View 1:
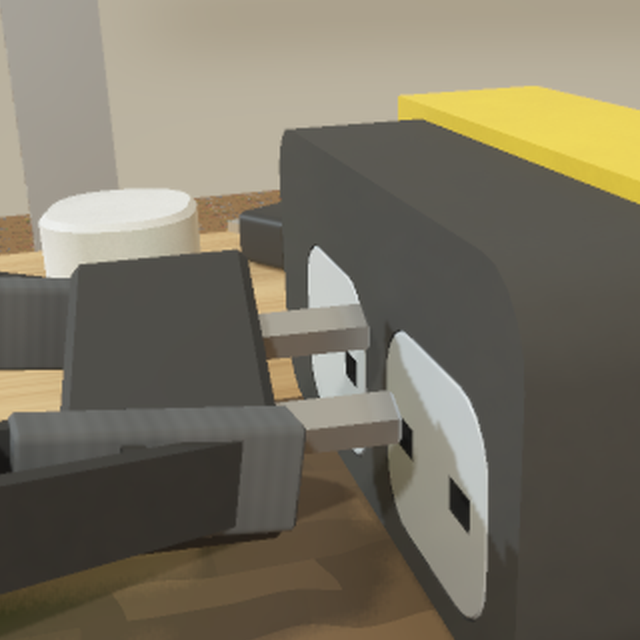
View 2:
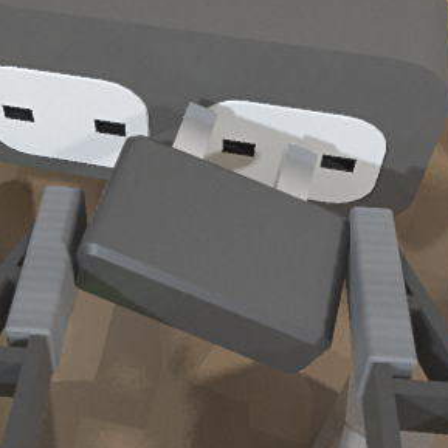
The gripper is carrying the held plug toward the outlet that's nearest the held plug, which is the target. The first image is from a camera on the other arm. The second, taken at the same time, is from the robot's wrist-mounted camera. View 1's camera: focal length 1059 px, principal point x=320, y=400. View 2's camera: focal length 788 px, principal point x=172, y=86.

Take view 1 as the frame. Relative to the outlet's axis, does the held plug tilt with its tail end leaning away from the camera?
yes
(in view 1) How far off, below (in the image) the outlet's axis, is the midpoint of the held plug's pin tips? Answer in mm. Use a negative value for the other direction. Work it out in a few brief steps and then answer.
Leading end at x=381, y=368, outlet at x=430, y=468
Gap along the axis ≈ 4.3 mm
Pushed straight in, it lands at x=410, y=364
Its miss has a component of 105.8 px up in the image
Scale that way ≈ 7.2 px/mm
Offset = 105.8 / 7.2 = 14.7 mm
Answer: -14.7
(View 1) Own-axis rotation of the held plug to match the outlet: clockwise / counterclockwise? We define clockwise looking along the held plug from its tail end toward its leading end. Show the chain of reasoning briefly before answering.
Across its leading end, its midline runs from x=381, y=379 to x=381, y=356
Matched to the outlet, that would run from x=381, y=381 to x=380, y=354
So it's rolled about 14° clockwise
Answer: counterclockwise
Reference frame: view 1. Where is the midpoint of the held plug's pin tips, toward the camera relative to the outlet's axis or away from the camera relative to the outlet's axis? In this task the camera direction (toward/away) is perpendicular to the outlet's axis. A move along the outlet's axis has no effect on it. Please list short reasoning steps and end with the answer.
View 1: leading end at x=381, y=368, outlet at x=430, y=468
View 2: leading end at x=251, y=130, outlet at x=287, y=155
Let g be the gap along the axis, d the offset away from view 1's camera, and s the offset downward in view 1
s ≈ -14.7 mm
In view 1 it looks 4.5 mm out along the axis: 0.95 g + 0.3 d + 0.02 s = 4.5
In view 2 it looks -8.0 mm across the axis (right is positive): -0.92 d + 0.4 s = -8.0
Solving: g = 4.3 mm, d = 2.3 mm
Answer: away
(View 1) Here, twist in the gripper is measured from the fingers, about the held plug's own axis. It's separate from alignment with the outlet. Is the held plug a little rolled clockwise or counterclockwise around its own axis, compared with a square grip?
clockwise
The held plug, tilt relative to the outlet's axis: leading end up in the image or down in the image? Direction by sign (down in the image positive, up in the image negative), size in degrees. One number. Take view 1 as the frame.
1
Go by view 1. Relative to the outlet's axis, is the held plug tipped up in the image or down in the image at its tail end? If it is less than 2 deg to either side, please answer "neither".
neither
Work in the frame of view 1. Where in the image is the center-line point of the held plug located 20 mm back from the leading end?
x=238, y=383
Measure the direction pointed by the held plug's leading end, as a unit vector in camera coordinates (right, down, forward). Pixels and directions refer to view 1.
[0.99, -0.11, 0.10]
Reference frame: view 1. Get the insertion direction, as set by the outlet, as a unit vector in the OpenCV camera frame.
[0.97, -0.13, 0.21]
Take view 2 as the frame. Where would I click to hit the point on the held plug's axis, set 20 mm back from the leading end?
x=226, y=211
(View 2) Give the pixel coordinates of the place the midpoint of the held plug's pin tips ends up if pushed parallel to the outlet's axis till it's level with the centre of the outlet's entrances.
x=254, y=115
